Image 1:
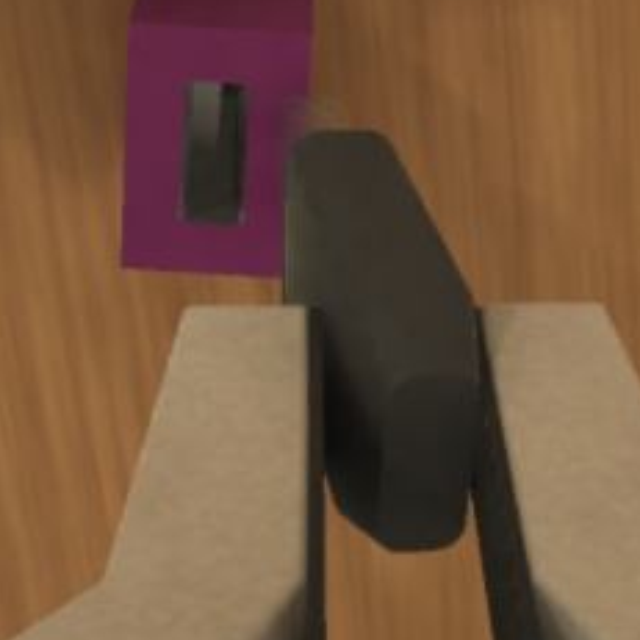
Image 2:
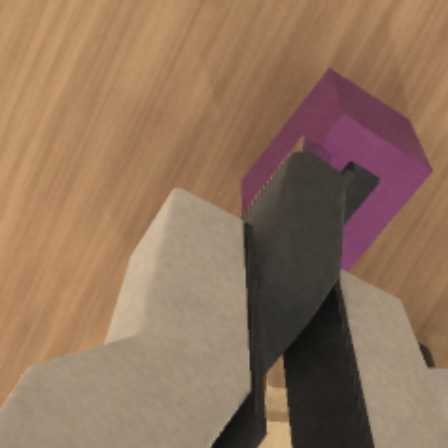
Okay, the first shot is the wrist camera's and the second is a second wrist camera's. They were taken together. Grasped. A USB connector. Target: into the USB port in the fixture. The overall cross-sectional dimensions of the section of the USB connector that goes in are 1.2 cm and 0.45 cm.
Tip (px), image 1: (306, 163)
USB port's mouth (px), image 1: (213, 154)
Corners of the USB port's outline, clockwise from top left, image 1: (185, 80), (250, 84), (241, 226), (178, 222)
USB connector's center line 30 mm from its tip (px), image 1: (392, 376)
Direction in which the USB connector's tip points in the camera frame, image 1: [-0.18, -0.33, 0.93]
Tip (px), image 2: (290, 178)
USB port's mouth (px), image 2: (337, 205)
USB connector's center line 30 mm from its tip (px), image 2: (266, 291)
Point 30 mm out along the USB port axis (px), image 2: (371, 351)
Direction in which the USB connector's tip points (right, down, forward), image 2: [0.16, -0.23, 0.96]
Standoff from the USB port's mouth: 0.5 mm
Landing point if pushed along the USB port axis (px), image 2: (290, 176)
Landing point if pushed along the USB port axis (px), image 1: (306, 160)

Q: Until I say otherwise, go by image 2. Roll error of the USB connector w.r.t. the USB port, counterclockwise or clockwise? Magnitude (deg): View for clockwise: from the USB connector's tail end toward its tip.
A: Counterclockwise, 0.7 degrees

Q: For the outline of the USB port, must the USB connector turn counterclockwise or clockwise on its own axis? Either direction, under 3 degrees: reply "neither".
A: neither

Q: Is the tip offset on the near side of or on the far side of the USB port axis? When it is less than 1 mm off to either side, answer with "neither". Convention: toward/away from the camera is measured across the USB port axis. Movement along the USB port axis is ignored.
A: Near side

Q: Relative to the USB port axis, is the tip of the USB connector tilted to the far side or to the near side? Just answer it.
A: Far side

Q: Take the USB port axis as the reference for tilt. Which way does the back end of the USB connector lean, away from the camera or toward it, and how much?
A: Toward the camera, 7.5 degrees.

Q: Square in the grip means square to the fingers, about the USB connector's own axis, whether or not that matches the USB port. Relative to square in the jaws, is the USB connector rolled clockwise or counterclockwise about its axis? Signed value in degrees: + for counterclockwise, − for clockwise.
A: -4.1

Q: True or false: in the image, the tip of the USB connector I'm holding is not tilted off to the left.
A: True

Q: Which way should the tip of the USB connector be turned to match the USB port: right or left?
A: Left

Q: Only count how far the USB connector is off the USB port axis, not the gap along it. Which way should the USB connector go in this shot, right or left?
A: It should go right.
